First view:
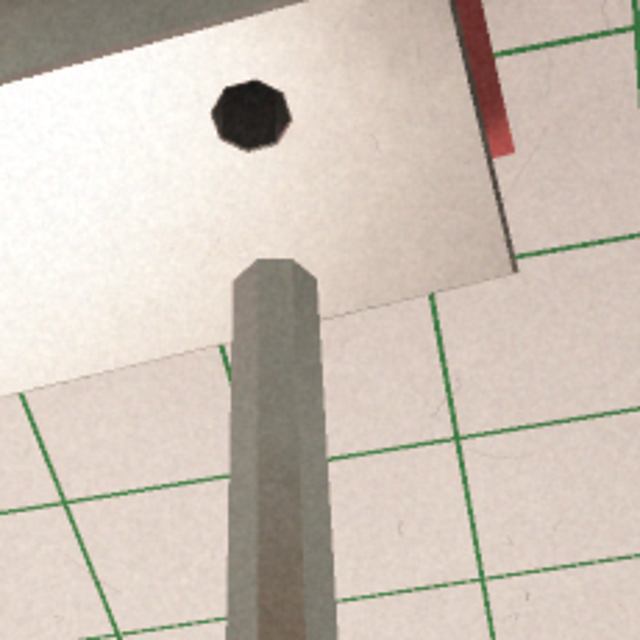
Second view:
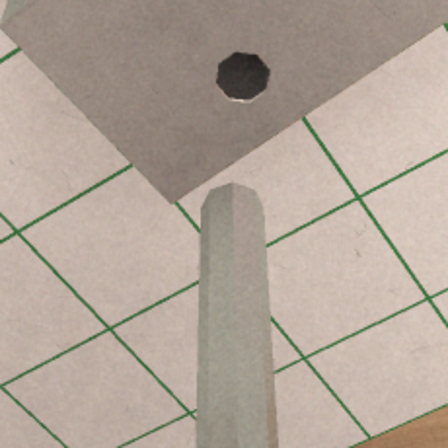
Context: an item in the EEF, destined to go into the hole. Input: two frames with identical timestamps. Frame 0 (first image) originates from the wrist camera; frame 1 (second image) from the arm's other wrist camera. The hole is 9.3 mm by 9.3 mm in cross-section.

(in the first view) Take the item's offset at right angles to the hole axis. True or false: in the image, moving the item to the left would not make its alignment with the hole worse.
True
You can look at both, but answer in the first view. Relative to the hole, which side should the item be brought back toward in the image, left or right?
Left
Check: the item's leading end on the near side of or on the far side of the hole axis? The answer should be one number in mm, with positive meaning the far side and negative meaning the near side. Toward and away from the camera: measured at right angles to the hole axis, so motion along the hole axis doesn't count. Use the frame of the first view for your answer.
-0.5
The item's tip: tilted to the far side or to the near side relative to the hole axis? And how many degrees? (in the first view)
0°
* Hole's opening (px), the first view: [251, 116]
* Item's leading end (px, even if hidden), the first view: [275, 291]
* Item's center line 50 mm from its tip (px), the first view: [281, 635]
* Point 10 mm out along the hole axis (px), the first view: [251, 155]
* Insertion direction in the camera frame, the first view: [-0.01, -0.62, 0.78]
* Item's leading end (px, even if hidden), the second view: [232, 206]
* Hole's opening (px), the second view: [242, 77]
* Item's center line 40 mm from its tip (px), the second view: [235, 388]
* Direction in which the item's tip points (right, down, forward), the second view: [-0.01, -0.61, 0.79]
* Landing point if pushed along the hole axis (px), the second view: [229, 84]
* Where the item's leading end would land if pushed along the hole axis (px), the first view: [272, 113]
